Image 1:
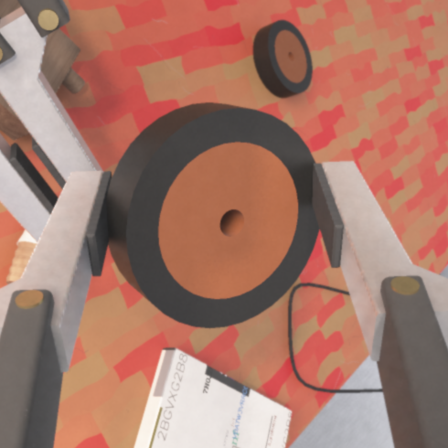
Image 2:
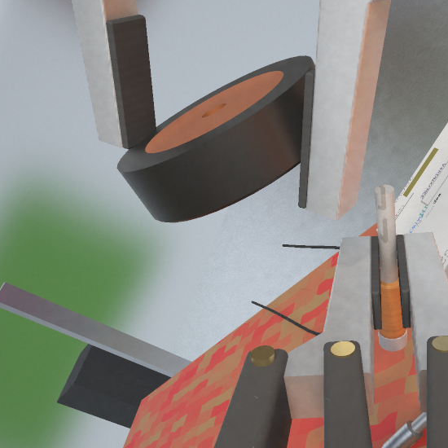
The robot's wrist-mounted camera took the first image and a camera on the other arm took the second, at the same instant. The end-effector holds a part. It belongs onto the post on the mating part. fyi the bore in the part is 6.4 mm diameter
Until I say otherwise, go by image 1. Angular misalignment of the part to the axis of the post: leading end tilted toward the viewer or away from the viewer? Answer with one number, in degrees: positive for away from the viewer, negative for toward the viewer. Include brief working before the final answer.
Leading end at (203, 208)
10 mm back along its center line: (223, 218)
If it were straight, that would be at (209, 224)
The difference has a component of 2.4 px toward the viewer
At about 3.97 px/mm, that's 2.4 / 3.97 = 0.6 mm
Its back end leans asin(0.6 / 10) = 3° that way, so its leading end points away from the viewer
So: +3
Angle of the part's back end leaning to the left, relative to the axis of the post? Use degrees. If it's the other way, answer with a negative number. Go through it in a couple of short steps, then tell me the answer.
Leading end at (203, 208)
10 mm back along its center line: (223, 218)
If it were straight, that would be at (209, 224)
The difference has a component of 14.9 px to the right
At about 4.28 px/mm, that's 14.9 / 4.28 = 3.5 mm
Its back end leans asin(3.5 / 10) = 20° that way, so its leading end points to the left
So: -20
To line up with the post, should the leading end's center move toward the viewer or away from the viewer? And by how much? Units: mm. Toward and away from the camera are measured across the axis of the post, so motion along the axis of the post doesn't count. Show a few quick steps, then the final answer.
Image 1: leading end at (203, 208), post at (82, 253)
Image 2: leading end at (245, 161), post at (384, 189)
Let g be the gap along the axis, d the offset away from image 1's camera, and s the offset to the right in image 1
s ≈ 31.7 mm
In image 1 it looks -12.8 mm out along the axis: 0.42 g + 0.89 d - 0.2 s = -12.8
In image 2 it looks 9.0 mm out along the axis: 0.86 g + 0.46 d + 0.2 s = 9.0
Solving: g = 9.3 mm, d = -11.7 mm
So: away, 11.7 mm
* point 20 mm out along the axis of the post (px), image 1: (80, 289)
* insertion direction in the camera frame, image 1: [-0.15, -0.41, 0.90]
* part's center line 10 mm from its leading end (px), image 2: (223, 125)
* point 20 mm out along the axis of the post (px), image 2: (379, 113)
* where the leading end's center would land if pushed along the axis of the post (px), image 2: (252, 195)
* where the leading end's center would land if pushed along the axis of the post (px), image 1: (198, 196)
